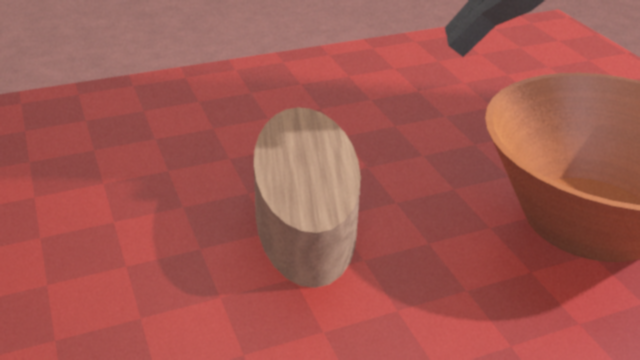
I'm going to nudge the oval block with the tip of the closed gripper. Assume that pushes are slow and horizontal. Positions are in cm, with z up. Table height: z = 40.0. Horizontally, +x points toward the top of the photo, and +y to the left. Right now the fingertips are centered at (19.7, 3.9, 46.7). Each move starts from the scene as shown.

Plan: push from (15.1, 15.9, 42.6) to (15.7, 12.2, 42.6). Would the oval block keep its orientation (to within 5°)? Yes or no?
No

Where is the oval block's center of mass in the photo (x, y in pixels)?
(305, 189)

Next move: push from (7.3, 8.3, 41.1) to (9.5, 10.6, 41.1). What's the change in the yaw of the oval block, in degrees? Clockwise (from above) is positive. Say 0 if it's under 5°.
7

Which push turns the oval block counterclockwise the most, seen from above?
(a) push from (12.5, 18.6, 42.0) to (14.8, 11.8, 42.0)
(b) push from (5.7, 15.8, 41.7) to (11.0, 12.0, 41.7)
(b)
